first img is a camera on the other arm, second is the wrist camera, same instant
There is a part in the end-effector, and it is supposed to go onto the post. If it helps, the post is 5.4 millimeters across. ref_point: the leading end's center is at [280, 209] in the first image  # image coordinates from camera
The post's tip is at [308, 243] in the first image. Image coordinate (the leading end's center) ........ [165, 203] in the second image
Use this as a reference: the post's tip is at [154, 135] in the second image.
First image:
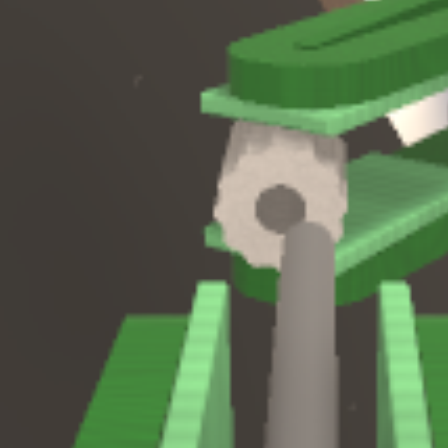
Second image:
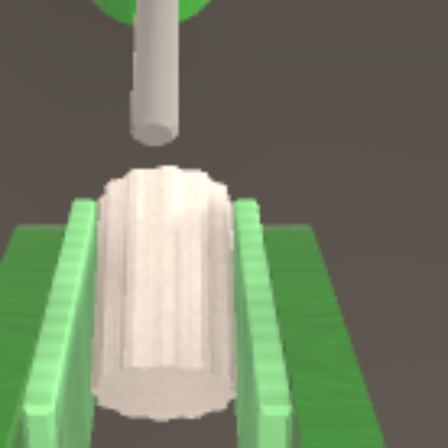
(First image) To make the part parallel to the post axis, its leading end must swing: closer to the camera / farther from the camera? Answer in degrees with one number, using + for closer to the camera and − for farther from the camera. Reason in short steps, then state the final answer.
Leading end at [280, 209]
20 mm back along its center line: [286, 155]
If it were straight, that would be at [286, 155]
The difference has a component of 0.0 px closer to the camera
At about 7.73 px/mm, that's 0.0 / 7.73 = 0.0 mm
Its rear end leans asin(0.0 / 20) = 0° that way
Answer: 0
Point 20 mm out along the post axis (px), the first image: [310, 183]
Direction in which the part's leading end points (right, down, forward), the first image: [0.00, 0.30, -0.95]
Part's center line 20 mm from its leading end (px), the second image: [164, 369]
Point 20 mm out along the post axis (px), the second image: [151, 293]
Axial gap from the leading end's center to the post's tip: 7.1 mm
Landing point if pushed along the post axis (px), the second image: [166, 151]
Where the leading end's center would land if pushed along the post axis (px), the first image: [278, 232]
